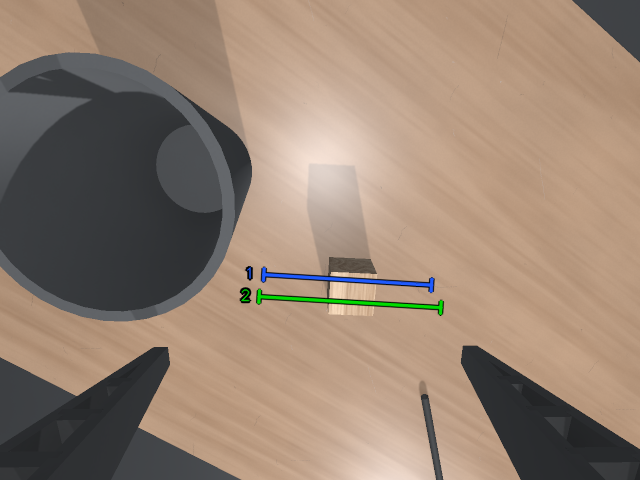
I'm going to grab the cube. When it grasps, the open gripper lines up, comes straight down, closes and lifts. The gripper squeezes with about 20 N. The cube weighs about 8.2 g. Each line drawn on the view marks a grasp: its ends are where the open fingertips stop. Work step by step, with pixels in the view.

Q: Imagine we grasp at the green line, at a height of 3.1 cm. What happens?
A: Open fingertips: (259, 296) and (440, 307)
Way in: clear.
Between the pads: nothing. They close 0.7 cm short of it.
Answer: The fingers miss it, and close on air.
